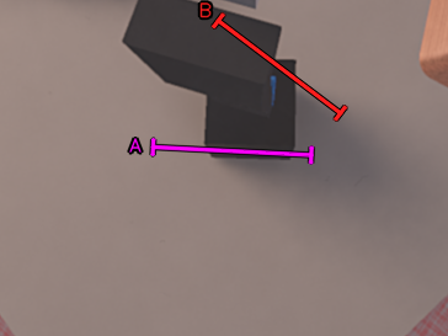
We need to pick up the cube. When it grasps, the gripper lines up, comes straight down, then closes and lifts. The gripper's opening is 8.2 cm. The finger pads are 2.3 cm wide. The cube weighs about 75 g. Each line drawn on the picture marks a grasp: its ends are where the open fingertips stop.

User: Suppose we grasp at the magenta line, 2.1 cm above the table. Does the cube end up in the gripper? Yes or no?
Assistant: Yes
